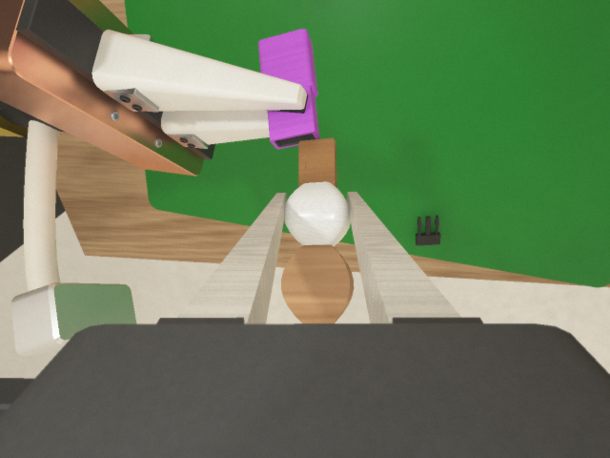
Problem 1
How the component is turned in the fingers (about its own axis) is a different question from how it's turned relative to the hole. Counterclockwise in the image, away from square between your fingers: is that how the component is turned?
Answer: Yes

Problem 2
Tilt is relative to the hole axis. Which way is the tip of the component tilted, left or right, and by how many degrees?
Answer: Right, 5.5 degrees

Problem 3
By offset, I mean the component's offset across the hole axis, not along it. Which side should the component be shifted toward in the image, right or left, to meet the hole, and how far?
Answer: Left, 10 mm

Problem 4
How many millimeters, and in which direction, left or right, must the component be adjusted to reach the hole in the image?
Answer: 10 mm, left

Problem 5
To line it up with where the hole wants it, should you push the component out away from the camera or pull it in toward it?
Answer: Pull in

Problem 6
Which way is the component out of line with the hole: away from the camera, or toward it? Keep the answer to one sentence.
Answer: It is out of line away from the camera.

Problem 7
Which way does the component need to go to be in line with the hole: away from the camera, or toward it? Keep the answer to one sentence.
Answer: It needs to go toward the camera.
